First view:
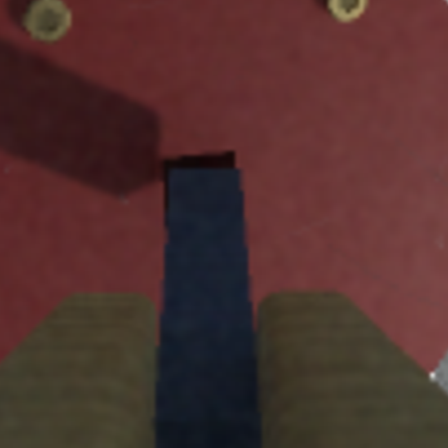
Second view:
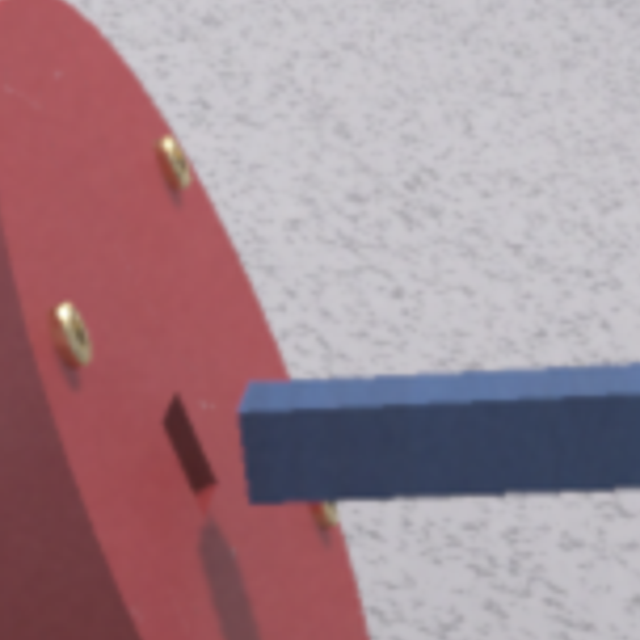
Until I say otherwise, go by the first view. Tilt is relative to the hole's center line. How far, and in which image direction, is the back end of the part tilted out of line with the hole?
17° to the left
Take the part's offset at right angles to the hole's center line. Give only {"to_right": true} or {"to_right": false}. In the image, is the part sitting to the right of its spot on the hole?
{"to_right": false}
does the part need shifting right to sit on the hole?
yes
